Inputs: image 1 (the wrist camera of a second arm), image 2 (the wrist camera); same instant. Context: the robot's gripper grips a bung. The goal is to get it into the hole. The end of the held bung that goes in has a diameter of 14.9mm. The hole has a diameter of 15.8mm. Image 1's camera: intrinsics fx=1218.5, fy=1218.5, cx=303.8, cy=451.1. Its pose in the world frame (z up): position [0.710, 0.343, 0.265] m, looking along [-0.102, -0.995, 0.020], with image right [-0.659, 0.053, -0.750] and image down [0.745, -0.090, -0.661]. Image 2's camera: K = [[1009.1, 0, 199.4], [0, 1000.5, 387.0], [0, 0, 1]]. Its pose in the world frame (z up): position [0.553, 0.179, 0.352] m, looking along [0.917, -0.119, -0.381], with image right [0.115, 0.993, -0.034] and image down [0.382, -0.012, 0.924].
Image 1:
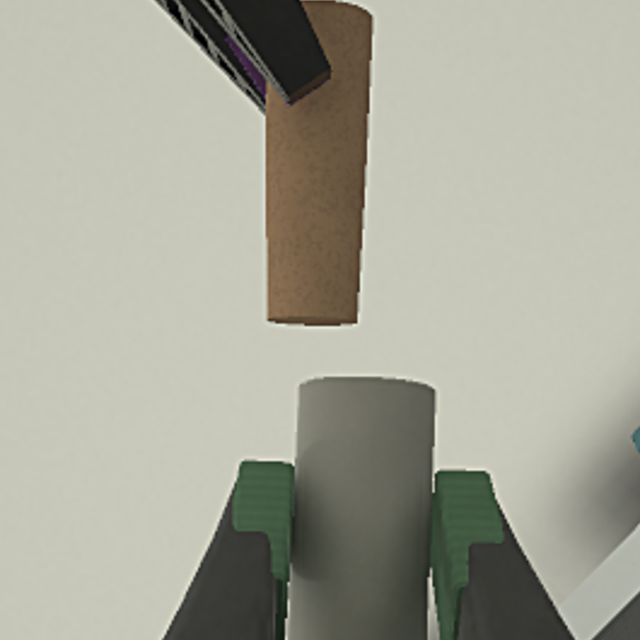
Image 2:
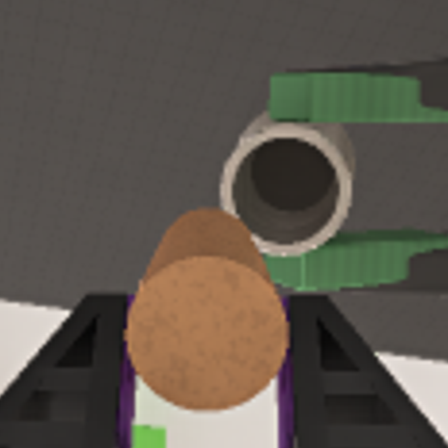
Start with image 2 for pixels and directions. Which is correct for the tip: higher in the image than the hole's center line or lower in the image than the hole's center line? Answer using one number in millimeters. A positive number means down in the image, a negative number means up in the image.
8.1

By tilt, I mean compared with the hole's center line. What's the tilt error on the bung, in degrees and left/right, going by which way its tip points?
6° left

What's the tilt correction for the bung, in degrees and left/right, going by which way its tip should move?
6° right

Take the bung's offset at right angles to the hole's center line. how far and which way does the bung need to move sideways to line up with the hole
10.3 mm right

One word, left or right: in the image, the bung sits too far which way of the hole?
left

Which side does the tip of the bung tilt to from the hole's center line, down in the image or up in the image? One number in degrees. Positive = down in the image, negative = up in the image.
-1
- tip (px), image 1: [312, 321]
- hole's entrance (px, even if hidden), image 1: [367, 386]
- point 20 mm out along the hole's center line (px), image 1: [373, 246]
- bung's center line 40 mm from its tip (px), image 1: [319, 52]
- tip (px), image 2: [207, 256]
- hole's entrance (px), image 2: [285, 191]
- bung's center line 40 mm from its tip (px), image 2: [207, 324]
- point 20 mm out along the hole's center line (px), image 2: [280, 205]
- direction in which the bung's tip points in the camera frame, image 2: [0.01, -0.30, 0.95]
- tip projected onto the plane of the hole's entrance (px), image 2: [215, 245]
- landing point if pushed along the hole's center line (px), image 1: [308, 394]
